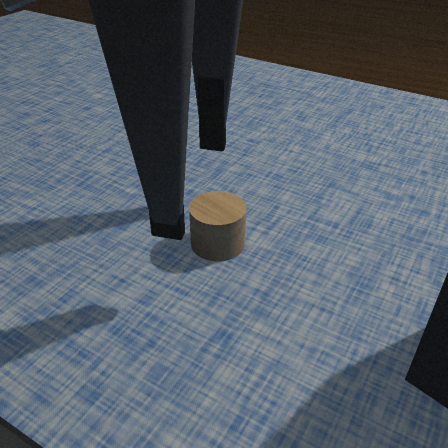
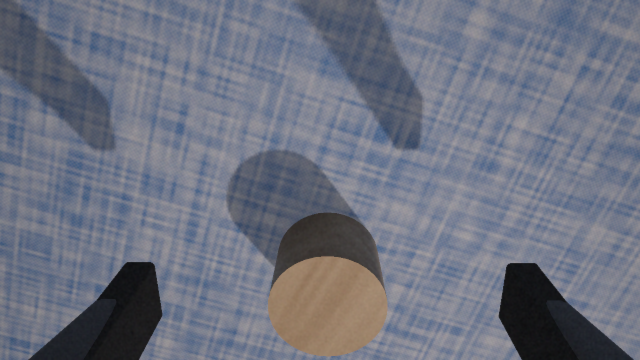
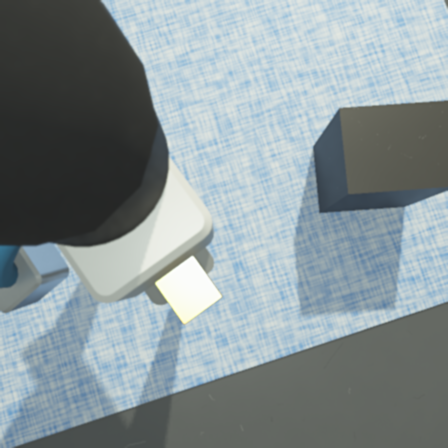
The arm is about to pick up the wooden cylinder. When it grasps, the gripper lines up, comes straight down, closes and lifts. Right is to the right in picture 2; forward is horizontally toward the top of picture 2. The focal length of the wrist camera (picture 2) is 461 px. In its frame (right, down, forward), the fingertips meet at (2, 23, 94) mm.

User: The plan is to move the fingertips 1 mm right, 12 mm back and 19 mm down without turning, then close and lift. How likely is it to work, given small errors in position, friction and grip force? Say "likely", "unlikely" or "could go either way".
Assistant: likely

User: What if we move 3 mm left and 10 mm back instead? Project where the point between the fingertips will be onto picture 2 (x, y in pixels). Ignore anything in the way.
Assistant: (313, 327)

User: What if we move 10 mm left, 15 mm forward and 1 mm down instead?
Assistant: (280, 221)

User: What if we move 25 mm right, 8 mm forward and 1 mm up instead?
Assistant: (458, 261)
